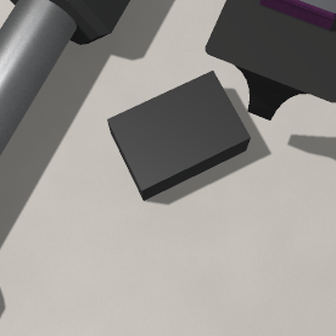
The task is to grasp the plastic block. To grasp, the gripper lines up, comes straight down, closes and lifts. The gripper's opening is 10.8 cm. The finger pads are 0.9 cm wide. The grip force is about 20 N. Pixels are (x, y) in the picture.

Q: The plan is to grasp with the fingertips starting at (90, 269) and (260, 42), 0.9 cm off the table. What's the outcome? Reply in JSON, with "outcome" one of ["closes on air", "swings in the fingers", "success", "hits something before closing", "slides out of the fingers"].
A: {"outcome": "success"}
